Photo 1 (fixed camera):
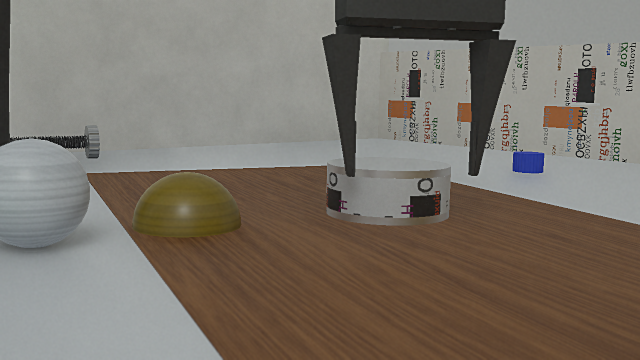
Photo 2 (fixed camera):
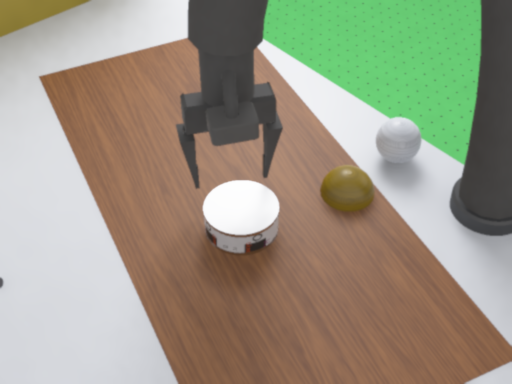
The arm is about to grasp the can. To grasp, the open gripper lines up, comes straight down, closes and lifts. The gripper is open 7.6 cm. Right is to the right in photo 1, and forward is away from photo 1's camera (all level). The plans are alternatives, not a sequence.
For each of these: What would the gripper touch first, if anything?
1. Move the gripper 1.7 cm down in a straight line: Nothing
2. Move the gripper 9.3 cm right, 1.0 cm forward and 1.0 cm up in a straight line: Nothing
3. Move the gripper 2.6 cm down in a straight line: Nothing
